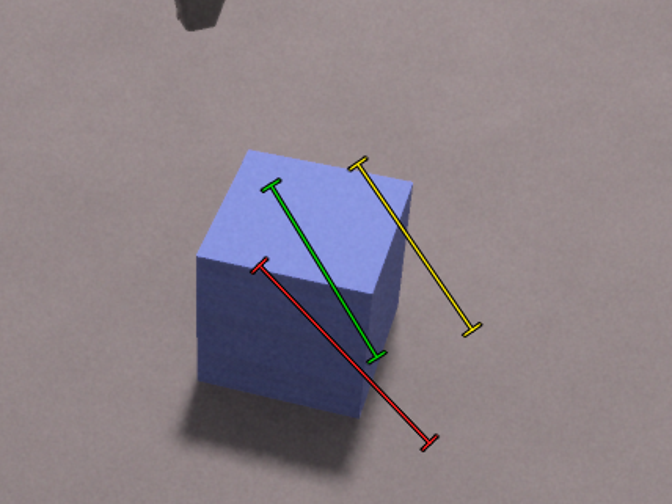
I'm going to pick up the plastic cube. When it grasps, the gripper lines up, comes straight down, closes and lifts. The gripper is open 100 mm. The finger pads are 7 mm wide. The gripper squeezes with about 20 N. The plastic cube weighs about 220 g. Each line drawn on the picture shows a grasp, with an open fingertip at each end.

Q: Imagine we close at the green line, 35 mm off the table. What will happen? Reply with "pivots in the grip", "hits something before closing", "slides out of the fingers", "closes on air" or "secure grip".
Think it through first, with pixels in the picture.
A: Open fingertips: (271, 185) and (376, 357)
Way in: clear.
The fingers overlap it by 27 mm from their tips.
Width at the pads: 80 mm
Once gripped, the pads press on it about 15° from head-on.
Weight: about 220 g
Center of mass: (303, 282), 9 mm horizontally from the middle of where it's gripped
The pads can hold that.
Answer: secure grip
